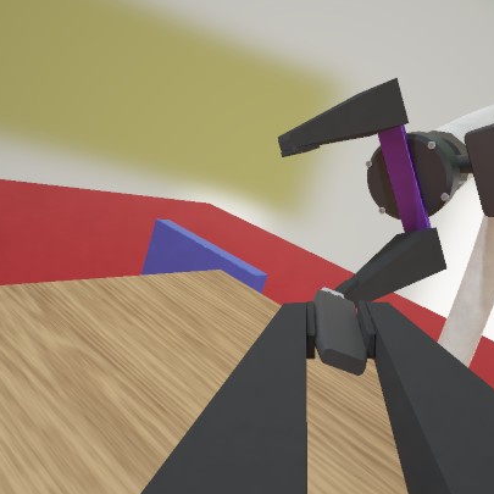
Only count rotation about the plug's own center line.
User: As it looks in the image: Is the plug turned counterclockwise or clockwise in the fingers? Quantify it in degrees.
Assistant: 23° clockwise
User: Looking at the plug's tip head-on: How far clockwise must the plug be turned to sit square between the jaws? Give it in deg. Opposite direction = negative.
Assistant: 23
